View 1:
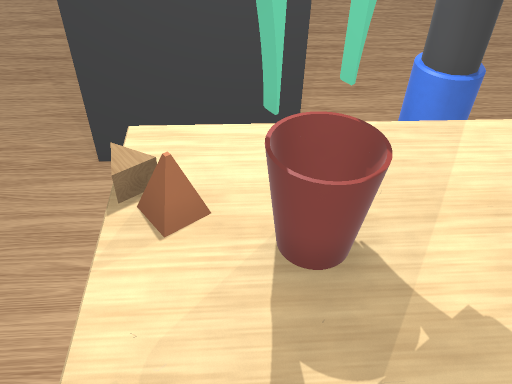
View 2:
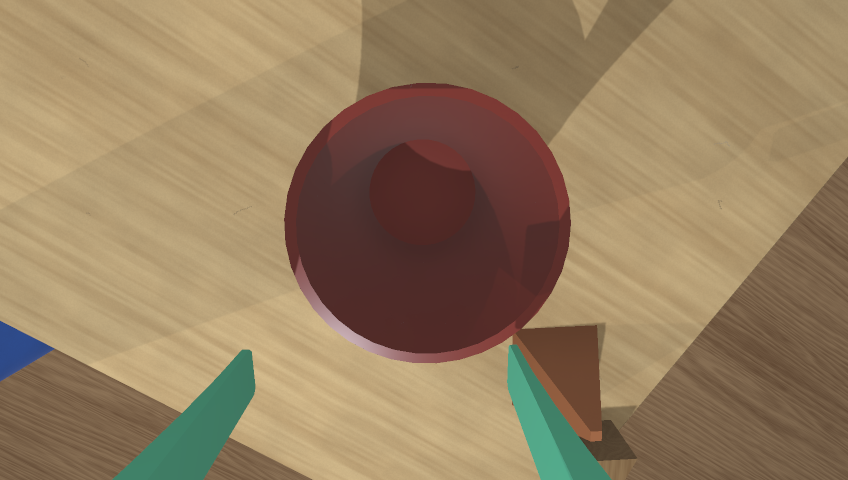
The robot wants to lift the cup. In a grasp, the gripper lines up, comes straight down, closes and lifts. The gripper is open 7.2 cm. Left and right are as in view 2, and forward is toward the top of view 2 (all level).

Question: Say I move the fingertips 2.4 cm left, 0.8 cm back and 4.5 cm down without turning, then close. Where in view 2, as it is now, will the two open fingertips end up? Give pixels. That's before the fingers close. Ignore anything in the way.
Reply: [232, 329] and [420, 326]

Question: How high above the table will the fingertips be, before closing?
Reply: 6.9 cm

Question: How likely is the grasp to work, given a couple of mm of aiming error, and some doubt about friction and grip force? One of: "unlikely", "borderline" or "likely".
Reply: unlikely

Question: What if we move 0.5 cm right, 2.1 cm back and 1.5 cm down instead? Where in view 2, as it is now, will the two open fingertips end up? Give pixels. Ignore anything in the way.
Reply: [292, 403] and [512, 398]

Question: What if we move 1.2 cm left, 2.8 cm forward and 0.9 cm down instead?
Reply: [214, 265] and [464, 261]

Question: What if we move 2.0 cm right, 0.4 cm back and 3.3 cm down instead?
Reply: [343, 331] and [544, 328]

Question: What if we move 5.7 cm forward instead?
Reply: [233, 165] and [517, 162]

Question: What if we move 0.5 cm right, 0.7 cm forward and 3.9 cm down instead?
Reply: [303, 297] and [500, 293]

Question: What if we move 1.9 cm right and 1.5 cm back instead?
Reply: [324, 414] and [570, 409]
